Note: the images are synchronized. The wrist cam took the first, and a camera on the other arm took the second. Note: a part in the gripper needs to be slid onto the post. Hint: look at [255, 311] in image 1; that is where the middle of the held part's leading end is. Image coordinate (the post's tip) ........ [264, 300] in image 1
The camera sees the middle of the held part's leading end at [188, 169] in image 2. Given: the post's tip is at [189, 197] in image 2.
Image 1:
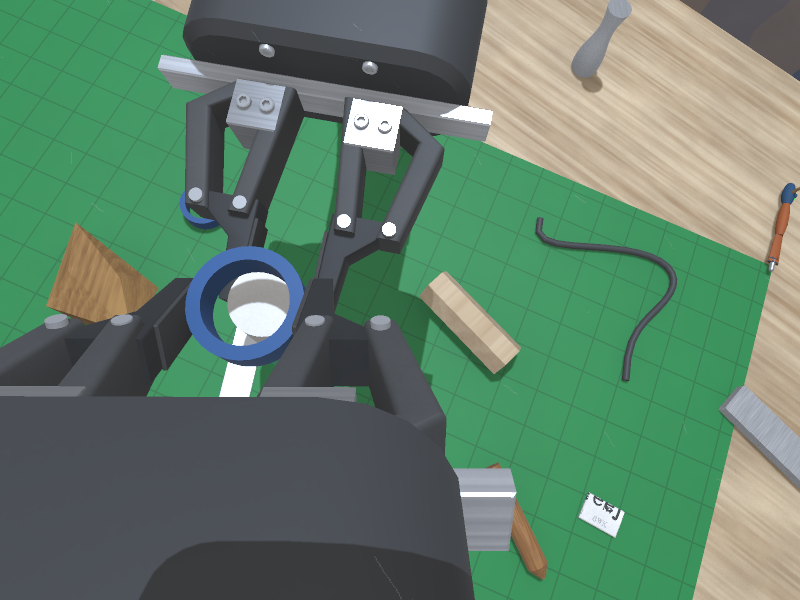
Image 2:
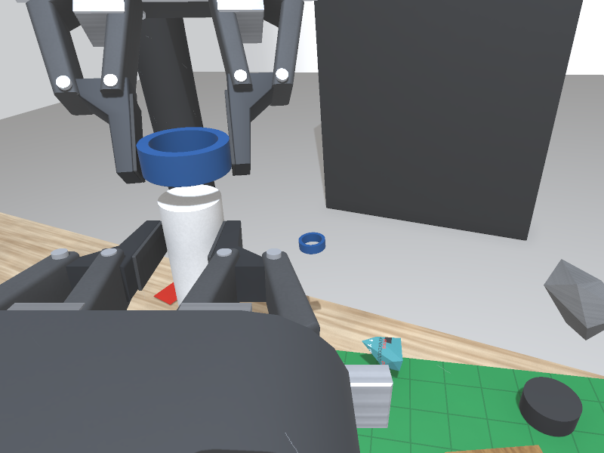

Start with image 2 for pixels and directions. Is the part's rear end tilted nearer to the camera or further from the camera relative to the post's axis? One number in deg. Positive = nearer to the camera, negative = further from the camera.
0
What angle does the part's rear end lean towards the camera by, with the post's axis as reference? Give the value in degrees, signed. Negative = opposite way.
0
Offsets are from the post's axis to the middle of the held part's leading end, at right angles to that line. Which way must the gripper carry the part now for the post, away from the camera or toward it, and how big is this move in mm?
Toward the camera, 6 mm.
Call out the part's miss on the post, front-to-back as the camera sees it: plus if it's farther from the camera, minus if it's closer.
+6 mm
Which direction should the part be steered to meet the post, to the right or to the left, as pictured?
It should be steered to the left.
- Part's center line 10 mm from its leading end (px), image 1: [245, 302]
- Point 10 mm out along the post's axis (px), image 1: [256, 291]
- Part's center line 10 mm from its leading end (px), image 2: [184, 142]
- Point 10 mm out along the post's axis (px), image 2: [185, 171]
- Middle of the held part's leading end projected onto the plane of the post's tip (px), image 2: [191, 190]
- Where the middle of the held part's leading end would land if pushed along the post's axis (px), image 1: [262, 318]
